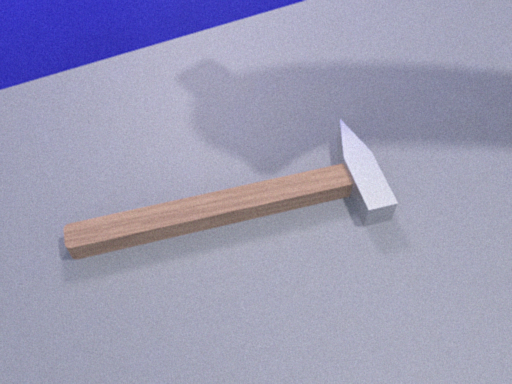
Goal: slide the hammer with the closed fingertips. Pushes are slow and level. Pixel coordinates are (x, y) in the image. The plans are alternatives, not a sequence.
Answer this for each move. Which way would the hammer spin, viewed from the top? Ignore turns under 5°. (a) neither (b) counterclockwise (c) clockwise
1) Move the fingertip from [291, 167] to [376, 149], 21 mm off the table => c
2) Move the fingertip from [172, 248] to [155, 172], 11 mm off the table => c
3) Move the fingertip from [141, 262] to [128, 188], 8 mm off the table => c
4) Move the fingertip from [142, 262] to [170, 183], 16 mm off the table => c
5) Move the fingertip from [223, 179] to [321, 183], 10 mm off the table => b
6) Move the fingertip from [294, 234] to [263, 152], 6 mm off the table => c
